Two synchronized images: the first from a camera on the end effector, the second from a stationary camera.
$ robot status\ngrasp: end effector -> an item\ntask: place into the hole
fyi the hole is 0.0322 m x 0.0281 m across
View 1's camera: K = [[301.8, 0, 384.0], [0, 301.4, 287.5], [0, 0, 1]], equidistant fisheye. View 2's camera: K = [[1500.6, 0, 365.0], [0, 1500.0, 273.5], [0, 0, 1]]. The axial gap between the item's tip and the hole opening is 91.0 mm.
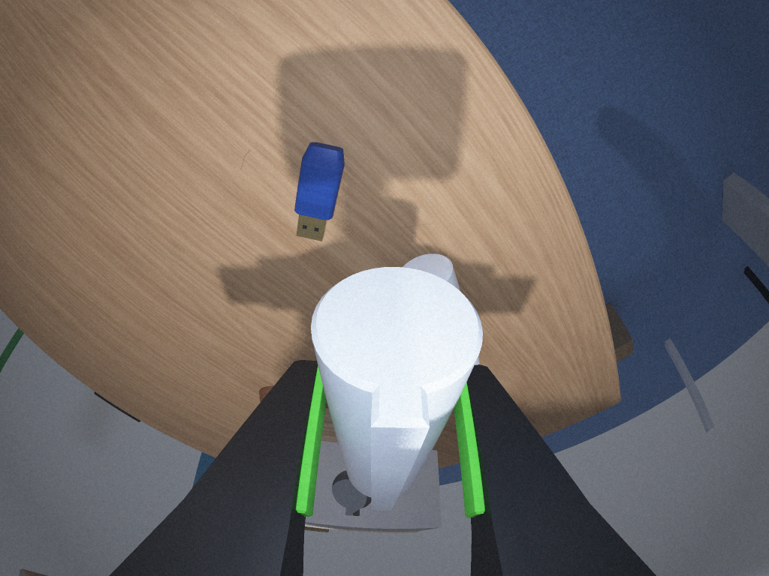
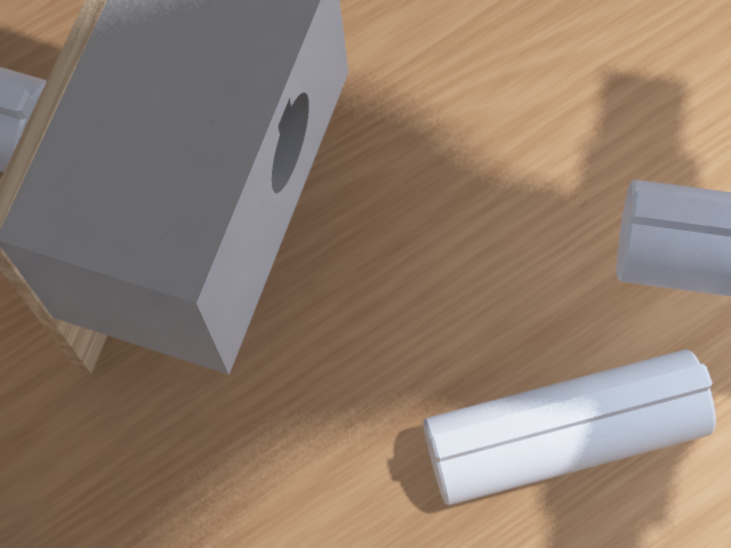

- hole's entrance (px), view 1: (353, 489)
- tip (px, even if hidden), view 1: (382, 466)
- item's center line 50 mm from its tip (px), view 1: (388, 409)
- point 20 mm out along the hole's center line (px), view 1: (358, 484)
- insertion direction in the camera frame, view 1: [-0.21, 0.73, 0.65]
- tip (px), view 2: (623, 229)
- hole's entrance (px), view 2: (290, 143)
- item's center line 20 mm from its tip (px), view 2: (703, 240)
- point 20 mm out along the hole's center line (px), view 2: (361, 163)
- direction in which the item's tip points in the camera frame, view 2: [-0.99, -0.14, 0.09]
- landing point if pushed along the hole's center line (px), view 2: (288, 131)
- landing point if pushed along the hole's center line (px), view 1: (352, 498)

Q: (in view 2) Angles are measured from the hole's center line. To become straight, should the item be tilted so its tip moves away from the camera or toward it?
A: It should be tilted so its tip moves away from the camera.

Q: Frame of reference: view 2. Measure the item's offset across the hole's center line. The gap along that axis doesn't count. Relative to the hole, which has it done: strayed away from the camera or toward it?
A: toward

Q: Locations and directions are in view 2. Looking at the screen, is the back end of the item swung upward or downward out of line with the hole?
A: upward

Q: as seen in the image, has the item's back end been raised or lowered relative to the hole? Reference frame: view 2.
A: it's been raised.
